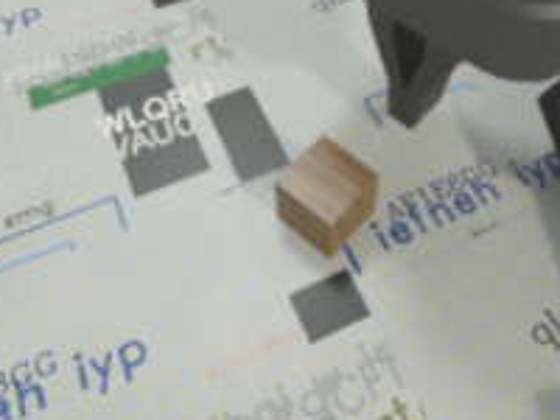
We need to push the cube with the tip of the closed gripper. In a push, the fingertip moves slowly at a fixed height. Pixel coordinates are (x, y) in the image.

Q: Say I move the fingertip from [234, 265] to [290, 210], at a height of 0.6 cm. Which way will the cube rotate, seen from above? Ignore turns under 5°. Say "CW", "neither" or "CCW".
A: CW
